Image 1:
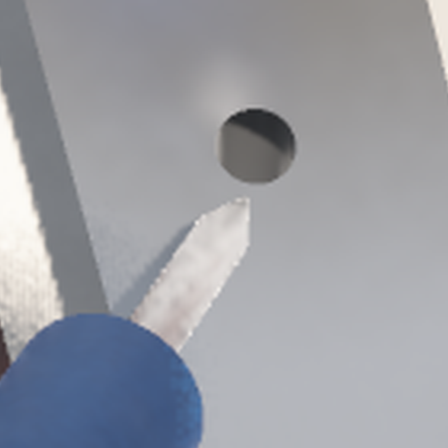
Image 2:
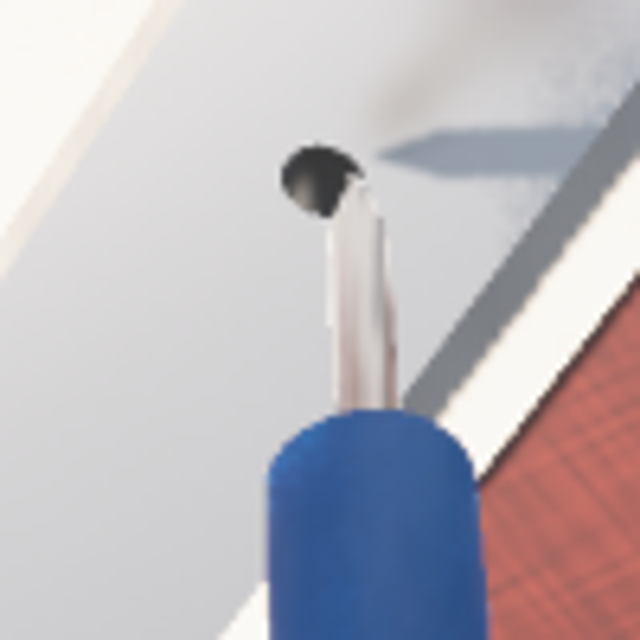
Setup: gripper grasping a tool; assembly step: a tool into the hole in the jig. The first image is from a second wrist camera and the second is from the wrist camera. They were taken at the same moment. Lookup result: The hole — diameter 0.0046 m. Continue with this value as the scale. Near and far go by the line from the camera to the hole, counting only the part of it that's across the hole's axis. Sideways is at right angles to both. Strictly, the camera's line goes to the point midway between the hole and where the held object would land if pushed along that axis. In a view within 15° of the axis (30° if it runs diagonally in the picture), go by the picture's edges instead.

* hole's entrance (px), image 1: [255, 146]
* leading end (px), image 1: [246, 200]
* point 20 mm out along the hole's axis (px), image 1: [228, 293]
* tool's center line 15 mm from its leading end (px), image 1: [160, 326]
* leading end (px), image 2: [354, 177]
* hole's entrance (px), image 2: [322, 181]
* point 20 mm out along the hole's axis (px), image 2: [242, 405]
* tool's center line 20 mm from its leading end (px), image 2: [368, 439]
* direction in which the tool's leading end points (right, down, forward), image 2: [-0.15, -0.60, 0.79]
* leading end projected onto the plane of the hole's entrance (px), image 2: [360, 160]
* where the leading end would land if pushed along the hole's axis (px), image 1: [248, 188]
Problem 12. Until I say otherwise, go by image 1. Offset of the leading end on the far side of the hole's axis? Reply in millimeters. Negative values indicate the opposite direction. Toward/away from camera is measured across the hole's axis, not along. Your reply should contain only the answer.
2.6
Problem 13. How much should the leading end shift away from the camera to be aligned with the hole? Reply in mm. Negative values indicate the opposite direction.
-2.6
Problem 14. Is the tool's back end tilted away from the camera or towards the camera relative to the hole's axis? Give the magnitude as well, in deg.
7 degrees away
